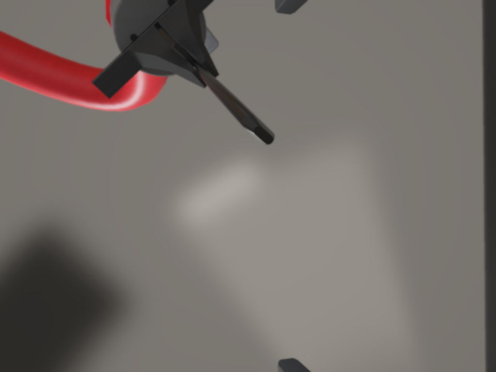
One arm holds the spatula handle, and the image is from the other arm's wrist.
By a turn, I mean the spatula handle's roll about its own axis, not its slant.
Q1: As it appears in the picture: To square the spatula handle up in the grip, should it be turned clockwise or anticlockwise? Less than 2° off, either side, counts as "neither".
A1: clockwise
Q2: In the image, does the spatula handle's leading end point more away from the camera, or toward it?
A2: toward
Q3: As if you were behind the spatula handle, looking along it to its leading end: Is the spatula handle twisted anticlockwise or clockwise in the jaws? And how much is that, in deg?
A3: clockwise, 7°
